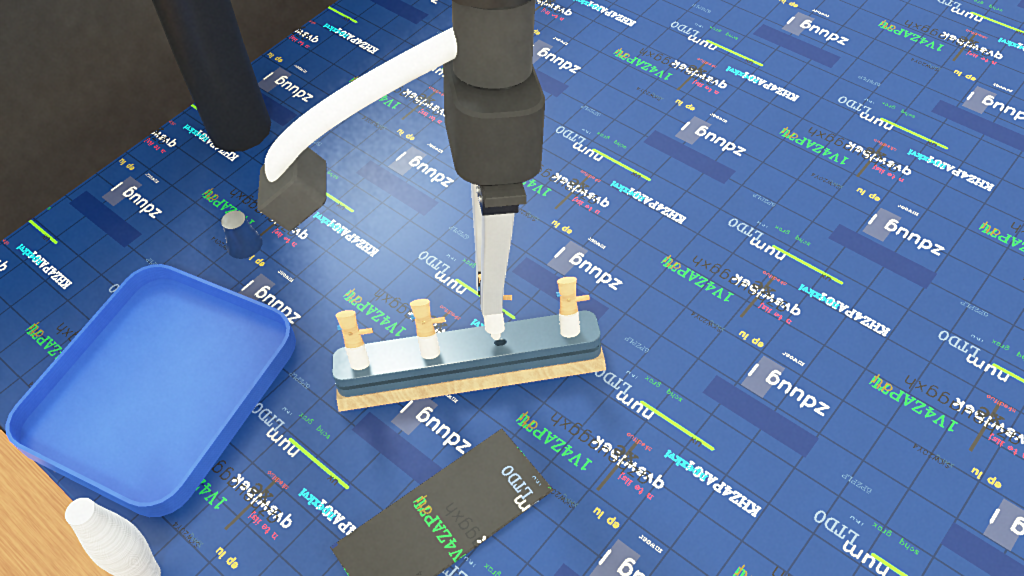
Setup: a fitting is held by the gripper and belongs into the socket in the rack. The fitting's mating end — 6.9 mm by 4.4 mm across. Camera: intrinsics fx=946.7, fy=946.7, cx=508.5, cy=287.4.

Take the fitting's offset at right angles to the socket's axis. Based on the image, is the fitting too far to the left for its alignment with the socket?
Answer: Yes
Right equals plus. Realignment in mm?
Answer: 2 mm
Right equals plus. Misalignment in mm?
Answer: -2 mm
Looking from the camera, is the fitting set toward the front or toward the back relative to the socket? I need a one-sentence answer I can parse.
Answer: It is set toward the back.
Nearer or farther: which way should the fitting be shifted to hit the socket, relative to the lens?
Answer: Nearer
